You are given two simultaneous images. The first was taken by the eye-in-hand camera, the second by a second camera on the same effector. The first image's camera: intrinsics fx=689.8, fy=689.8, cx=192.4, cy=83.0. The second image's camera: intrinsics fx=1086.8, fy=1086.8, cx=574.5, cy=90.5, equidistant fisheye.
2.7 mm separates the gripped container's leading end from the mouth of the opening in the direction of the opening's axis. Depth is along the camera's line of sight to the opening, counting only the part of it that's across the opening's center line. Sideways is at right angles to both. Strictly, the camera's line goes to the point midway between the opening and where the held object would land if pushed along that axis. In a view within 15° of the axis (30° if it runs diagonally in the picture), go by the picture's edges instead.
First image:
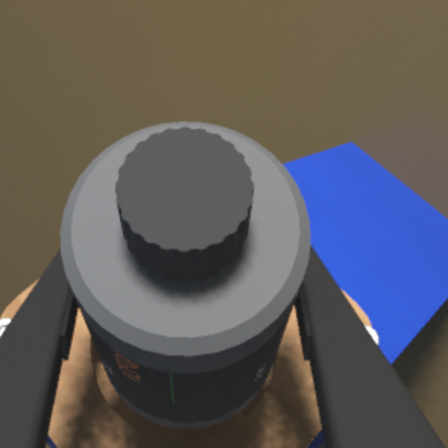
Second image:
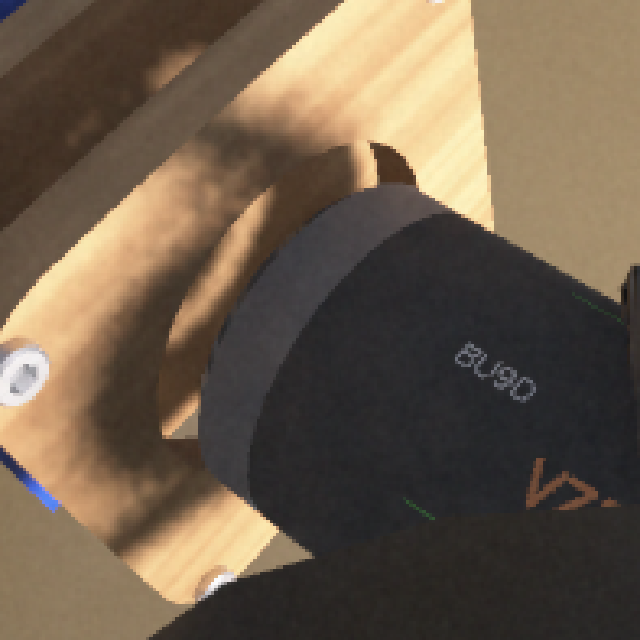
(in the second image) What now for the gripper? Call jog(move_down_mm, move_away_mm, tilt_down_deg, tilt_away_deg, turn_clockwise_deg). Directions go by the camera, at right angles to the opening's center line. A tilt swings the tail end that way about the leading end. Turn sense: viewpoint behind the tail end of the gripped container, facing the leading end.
jog(-0.8, -0.6, 0, 0, 0)
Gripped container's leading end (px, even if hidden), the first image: x=188, y=334
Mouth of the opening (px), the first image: x=183, y=338
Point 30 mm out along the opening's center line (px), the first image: x=182, y=293
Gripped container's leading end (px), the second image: x=315, y=333
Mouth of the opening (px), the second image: x=300, y=313
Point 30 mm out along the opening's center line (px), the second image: x=515, y=456
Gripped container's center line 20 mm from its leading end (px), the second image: x=455, y=427
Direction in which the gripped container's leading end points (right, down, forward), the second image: [-0.83, -0.41, 0.38]
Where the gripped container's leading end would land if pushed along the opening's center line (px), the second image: x=298, y=321
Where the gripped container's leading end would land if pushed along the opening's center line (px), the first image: x=188, y=337
